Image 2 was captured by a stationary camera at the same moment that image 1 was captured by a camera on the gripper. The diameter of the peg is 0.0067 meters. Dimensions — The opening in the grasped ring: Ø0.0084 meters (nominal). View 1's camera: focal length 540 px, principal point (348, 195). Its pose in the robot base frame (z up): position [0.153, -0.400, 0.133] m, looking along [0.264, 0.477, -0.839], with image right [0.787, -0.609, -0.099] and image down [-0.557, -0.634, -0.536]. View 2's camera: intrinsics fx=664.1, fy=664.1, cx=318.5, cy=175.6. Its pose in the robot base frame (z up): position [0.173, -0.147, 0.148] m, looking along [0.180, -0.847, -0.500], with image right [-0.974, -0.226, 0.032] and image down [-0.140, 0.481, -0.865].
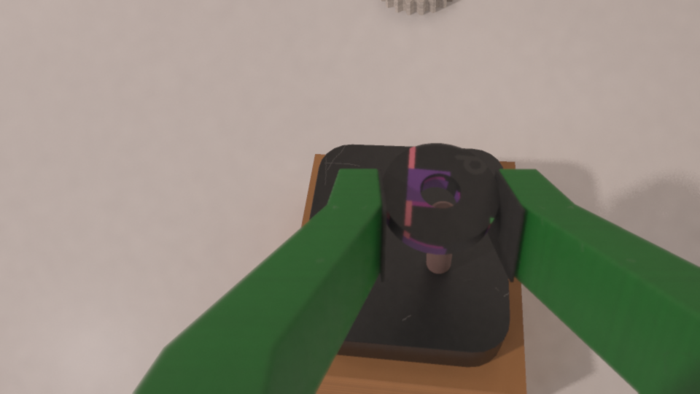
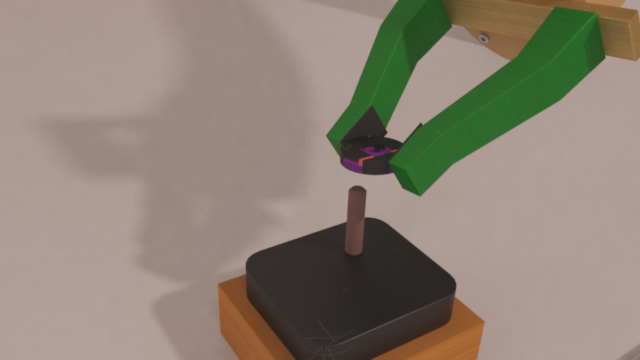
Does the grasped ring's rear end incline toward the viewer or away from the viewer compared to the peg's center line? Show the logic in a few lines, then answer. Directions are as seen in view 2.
If it were straight, the grasped ring would be seen about 61° from end-on
It's seen about 67° from end-on
Its rear end leans 67 - 61 = 6° away from the viewer, so its bottom points toward the viewer
Answer: away
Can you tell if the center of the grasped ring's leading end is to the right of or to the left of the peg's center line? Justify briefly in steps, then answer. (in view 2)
Bottom at (373, 161), peg at (357, 188)
Gap along the axis ≈ 10.9 mm
Pushed straight on, it lands at (371, 187)
Its miss has a component of 13.2 px to the right
Scale that way ≈ 2.71 px/mm
Offset = 13.2 / 2.71 = 4.9 mm
Answer: right
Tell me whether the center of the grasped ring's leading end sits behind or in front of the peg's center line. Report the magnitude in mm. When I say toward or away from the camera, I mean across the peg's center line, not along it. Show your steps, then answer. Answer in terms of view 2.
View 2: bottom at (373, 161), peg at (357, 188)
View 1: bottom at (436, 203), peg at (443, 211)
Let g be the gap along the axis, d the offset away from view 2's camera, and s the offset to the right in view 2
s ≈ 4.9 mm
In view 2 it looks 10.1 mm out along the axis: 0.86 g + 0.51 d - 0.01 s = 10.1
In view 1 it looks -1.6 mm across the axis (right is positive): 0.82 d - 0.57 s = -1.6
Solving: g = 10.9 mm, d = 1.5 mm
Answer: behind, 1.5 mm
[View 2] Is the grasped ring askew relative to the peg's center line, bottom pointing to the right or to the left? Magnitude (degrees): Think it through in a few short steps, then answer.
Bottom at (373, 161)
10 mm back along its center line: (374, 136)
If it were straight, that would be at (375, 137)
The difference has a component of 1.2 px to the left
At about 2.82 px/mm, that's 1.2 / 2.82 = 0.4 mm
Its rear end leans asin(0.4 / 10) = 2° that way, so its bottom points to the right
Answer: right, 2°
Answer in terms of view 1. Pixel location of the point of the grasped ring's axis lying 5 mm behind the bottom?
(440, 191)
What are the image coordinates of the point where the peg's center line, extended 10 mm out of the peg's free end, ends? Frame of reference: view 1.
(445, 187)
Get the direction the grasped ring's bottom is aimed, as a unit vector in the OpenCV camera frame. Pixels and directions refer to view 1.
[0.00, 0.51, 0.86]
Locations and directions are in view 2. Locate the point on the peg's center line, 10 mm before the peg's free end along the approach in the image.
(359, 164)
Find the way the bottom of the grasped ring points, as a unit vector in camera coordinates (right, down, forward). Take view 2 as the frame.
[0.00, 0.91, 0.41]
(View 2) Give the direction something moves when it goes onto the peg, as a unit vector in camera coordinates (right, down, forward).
[-0.03, 0.87, 0.50]
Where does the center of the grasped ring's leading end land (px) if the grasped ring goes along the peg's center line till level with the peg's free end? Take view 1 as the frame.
(434, 228)
